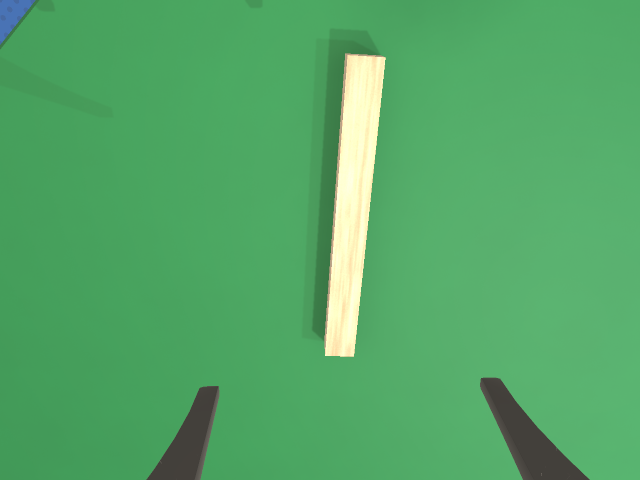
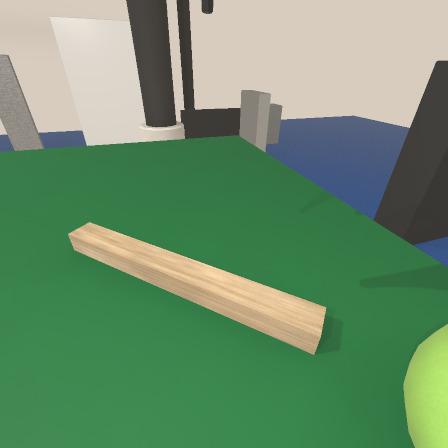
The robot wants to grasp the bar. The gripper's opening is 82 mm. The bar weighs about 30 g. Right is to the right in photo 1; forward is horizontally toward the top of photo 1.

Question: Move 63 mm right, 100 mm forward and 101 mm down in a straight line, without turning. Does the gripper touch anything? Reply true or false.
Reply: false
